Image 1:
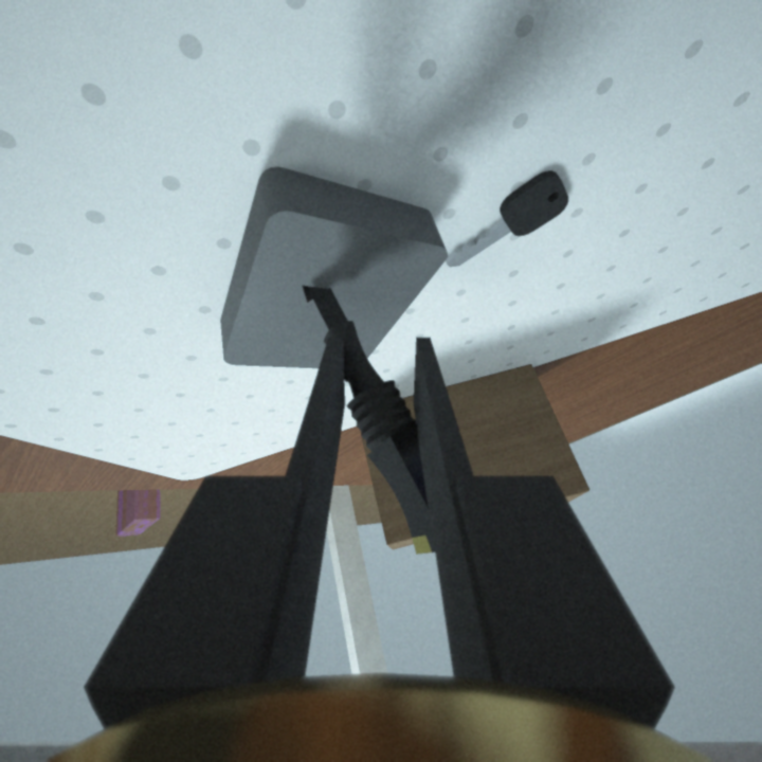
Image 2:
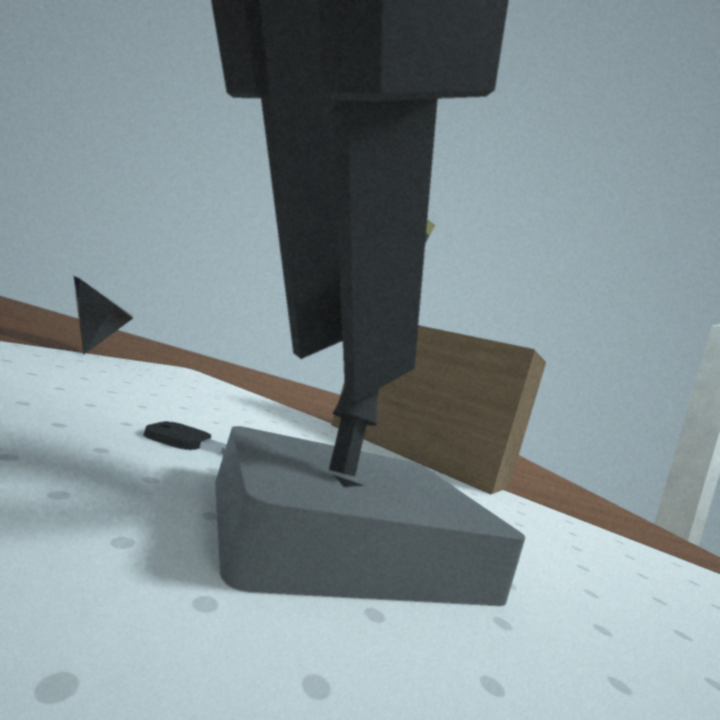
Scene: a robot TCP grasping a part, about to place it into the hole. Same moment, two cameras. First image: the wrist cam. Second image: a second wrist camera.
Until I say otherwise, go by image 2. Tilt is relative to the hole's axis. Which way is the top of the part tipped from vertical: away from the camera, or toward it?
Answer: away
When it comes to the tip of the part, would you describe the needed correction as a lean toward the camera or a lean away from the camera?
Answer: Away
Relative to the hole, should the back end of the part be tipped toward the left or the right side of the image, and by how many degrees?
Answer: Toward the right side, 4.1 degrees
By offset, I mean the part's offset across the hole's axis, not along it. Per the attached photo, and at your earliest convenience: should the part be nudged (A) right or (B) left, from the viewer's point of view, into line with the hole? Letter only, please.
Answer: A
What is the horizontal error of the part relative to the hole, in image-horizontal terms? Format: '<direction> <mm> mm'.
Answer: left 1.9 mm
